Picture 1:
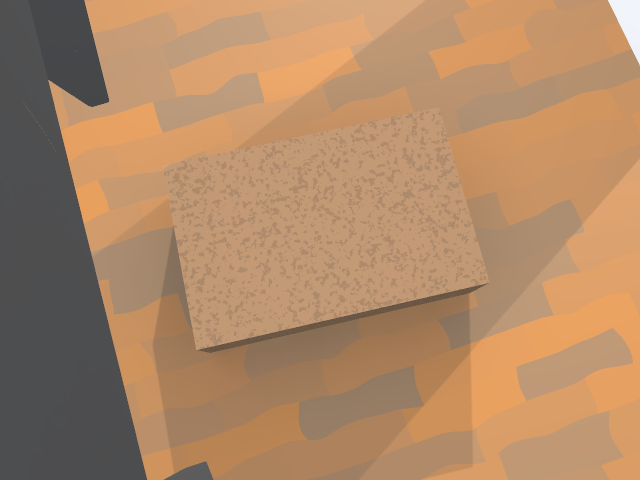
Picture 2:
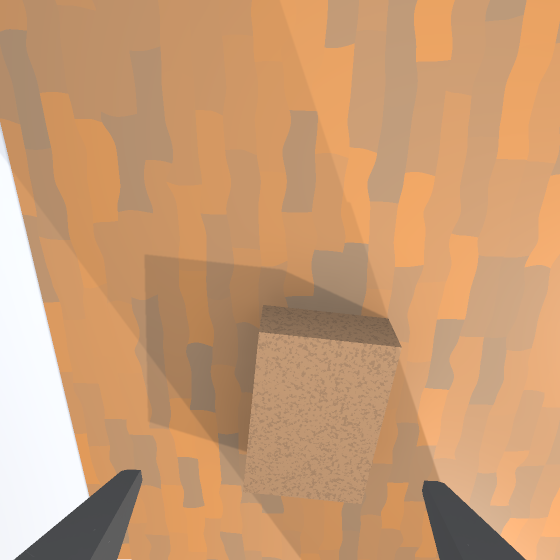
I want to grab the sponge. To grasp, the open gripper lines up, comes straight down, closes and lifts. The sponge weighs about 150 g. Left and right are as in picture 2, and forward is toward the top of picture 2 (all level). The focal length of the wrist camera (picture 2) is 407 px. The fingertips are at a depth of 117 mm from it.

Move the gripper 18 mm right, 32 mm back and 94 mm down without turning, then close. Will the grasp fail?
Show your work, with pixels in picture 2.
Open fingertips: (242, 374) and (395, 379)
Their height above the table: 7 mm
Way in: clear.
The fingers overlap it by 21 mm from their tips.
Width at the pads: 65 mm
Once gripped, the pads press on it about 5° from head-on.
Weight: about 150 g
Center of mass: (313, 407), 15 mm horizontally from the middle of where it's gripped
The pads can hold that.
Answer: No.

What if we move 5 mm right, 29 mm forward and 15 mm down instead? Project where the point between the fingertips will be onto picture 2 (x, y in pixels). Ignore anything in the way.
(299, 364)

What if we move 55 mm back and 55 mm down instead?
(284, 469)
